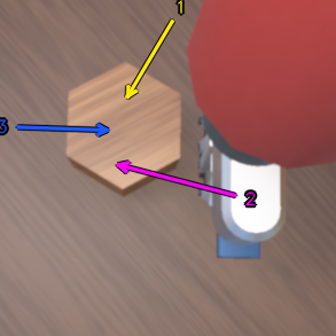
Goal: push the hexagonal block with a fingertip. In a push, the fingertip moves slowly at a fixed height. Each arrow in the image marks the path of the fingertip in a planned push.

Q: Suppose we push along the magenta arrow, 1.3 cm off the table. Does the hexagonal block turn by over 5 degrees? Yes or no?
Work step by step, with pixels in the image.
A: The push goes from (235, 195) to (118, 164).
In the image, it goes mostly left.
The center of mass is at (124, 131).
The push's line passes below the center of mass.
Pushing left, below the center of mass, turns it clockwise.
Answer: Yes
